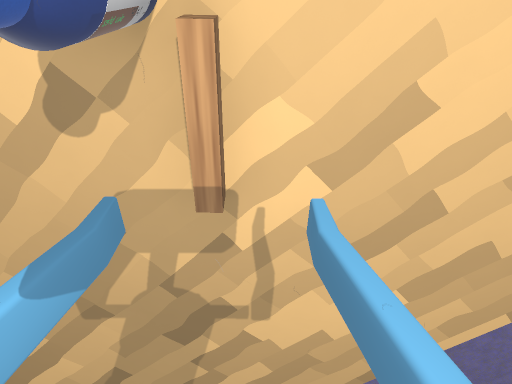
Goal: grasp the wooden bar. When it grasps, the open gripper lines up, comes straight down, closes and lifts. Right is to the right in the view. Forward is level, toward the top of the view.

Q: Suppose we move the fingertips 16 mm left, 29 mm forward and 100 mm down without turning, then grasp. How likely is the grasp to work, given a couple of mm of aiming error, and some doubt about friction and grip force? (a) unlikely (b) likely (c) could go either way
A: b

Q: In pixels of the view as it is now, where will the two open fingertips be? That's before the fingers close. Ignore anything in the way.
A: [142, 77] and [263, 78]

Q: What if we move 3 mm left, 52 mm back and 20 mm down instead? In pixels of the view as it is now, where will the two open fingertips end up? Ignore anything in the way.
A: [150, 270] and [288, 271]

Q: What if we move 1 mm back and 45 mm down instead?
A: [153, 163] and [295, 164]
